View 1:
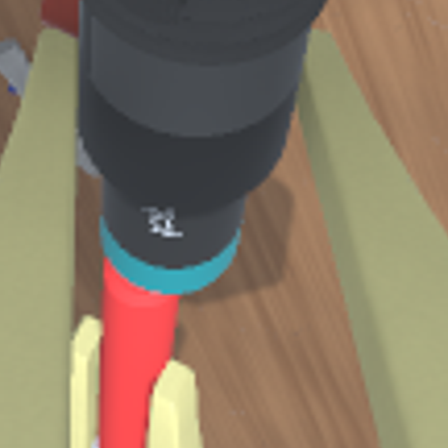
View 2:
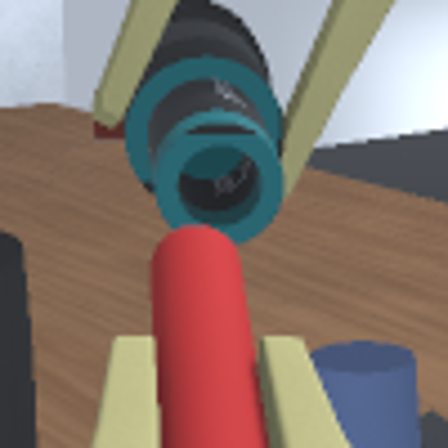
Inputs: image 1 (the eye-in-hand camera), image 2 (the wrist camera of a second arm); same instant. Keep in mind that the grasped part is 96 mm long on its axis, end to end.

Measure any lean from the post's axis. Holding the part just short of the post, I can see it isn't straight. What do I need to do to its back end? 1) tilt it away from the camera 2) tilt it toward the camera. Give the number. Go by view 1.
2
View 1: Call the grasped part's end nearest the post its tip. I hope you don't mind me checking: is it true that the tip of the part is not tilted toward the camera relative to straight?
No
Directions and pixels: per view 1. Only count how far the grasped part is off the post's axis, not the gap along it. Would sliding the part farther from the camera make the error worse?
No
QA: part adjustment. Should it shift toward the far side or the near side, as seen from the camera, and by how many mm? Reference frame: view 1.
Far side, 3.3 mm
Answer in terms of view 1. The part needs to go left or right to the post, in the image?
Left
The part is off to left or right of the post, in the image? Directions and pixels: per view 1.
Right
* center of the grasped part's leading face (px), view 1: [169, 230]
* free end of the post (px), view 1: [143, 265]
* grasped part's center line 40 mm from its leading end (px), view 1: [193, 30]
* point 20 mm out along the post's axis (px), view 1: [149, 197]
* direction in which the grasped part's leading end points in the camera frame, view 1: [-0.07, 0.66, 0.75]
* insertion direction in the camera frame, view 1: [-0.06, 0.60, 0.80]
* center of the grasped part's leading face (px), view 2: [220, 186]
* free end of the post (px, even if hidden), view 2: [194, 263]
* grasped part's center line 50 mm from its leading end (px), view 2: [193, 94]
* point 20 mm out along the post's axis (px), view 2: [188, 200]
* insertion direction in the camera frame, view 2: [0.05, 0.26, -0.96]
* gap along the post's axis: 19.3 mm
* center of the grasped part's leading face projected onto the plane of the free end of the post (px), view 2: [228, 245]
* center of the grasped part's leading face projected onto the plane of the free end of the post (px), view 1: [162, 293]
